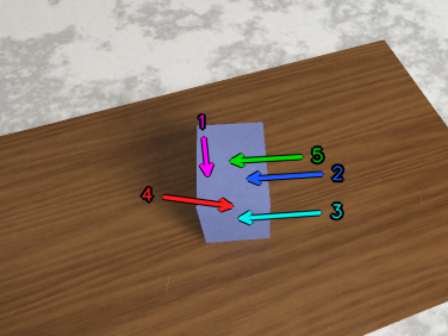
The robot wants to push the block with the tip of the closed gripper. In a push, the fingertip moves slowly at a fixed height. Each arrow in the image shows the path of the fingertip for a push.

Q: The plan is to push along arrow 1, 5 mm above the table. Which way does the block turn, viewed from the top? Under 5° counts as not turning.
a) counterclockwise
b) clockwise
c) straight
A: a
